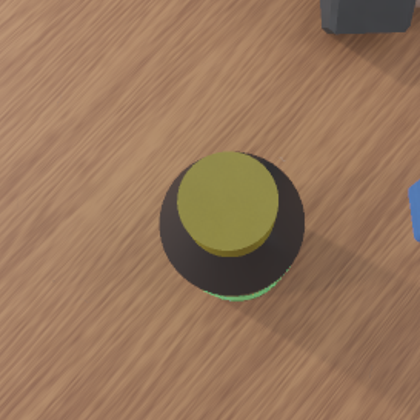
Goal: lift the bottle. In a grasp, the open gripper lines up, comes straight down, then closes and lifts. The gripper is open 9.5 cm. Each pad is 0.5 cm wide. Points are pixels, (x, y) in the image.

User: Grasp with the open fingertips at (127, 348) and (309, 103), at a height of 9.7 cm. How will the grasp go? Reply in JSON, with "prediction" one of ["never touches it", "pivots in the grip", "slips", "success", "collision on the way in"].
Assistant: {"prediction": "success"}
